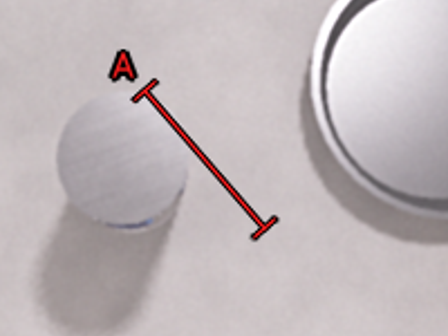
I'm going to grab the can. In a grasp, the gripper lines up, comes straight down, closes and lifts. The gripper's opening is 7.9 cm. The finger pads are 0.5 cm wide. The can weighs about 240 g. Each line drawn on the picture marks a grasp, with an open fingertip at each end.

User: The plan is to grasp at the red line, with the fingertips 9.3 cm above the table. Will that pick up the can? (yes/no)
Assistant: no
